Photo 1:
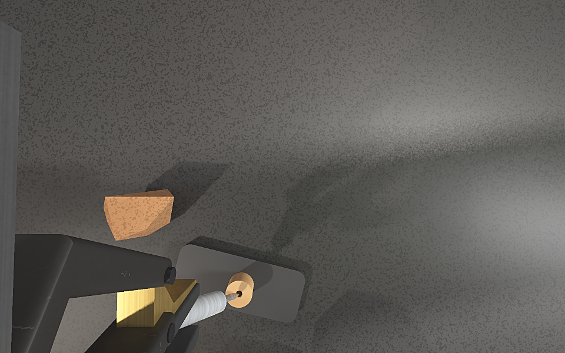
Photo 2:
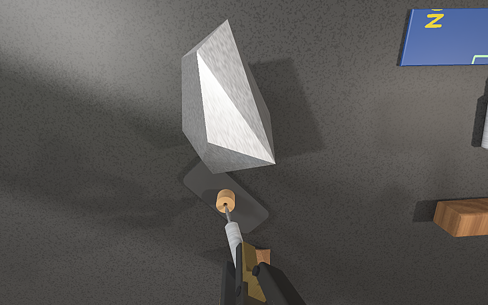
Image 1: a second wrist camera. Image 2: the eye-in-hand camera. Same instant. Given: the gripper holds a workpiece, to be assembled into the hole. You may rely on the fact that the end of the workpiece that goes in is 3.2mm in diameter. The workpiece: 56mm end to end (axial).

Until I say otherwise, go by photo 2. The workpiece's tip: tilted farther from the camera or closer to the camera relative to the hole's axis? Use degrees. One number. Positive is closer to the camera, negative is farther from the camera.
24
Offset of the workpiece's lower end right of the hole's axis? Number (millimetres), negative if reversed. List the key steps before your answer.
Tip at (225, 205), hole at (225, 205)
Gap along the axis ≈ 0.3 mm
Pushed straight in, it lands at (225, 205)
Its miss has a component of 0.1 px right
Scale that way ≈ 1.28 px/mm
Offset = 0.1 / 1.28 = 0.1 mm
Answer: 0.1
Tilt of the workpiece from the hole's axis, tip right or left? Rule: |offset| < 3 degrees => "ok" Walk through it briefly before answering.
Tip at (225, 205)
30 mm back along its center line: (235, 242)
If it were straight, that would be at (223, 231)
The difference has a component of 14.3 px right
At about 1.5 px/mm, that's 14.3 / 1.5 = 9.5 mm
Its back end leans asin(9.5 / 30) = 18° that way, so its tip points left
Answer: left
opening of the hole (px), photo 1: (238, 294)
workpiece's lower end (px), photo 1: (238, 294)
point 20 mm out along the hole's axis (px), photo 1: (233, 313)
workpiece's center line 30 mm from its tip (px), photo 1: (200, 307)
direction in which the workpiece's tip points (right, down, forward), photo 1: [0.41, 0.23, 0.88]
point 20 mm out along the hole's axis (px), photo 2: (223, 221)
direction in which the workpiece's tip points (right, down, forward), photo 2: [-0.29, -0.67, 0.69]
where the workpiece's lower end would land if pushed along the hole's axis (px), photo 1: (238, 294)
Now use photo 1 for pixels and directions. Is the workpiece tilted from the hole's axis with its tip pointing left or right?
right
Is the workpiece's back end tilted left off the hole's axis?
yes
